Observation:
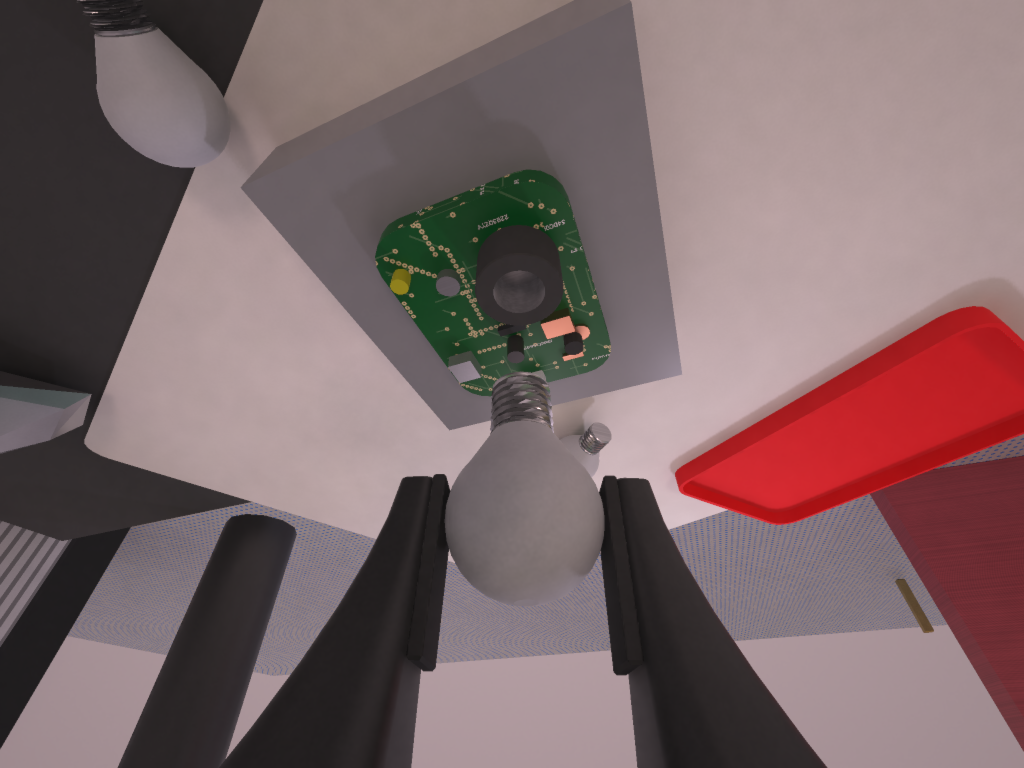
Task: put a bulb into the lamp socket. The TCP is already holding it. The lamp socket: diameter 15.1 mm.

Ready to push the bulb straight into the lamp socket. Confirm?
Yes. It's lined up and straight, so push it straight in.
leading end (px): (520, 389)
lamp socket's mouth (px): (519, 292)
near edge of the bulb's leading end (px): (520, 370)
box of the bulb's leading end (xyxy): [492, 370, 549, 407]
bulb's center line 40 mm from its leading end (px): (525, 564)
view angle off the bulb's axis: 50°
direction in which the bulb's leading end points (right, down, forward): [-0.01, -0.76, 0.65]
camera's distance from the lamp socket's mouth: 12.9 cm
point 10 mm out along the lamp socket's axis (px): (519, 315)

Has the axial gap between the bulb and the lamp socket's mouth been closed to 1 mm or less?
no
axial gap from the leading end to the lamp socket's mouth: 37.0 mm
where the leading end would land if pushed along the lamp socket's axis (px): (518, 293)
